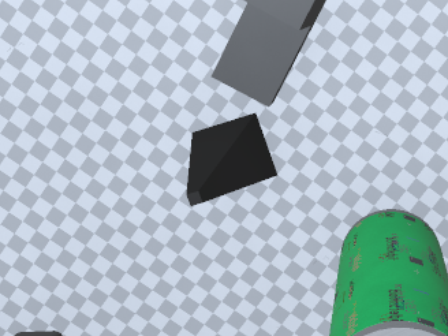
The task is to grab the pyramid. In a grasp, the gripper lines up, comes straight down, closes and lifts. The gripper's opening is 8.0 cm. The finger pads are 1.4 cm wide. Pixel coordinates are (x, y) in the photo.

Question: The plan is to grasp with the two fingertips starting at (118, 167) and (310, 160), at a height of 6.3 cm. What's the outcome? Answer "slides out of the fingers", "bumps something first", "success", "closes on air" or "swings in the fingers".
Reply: success
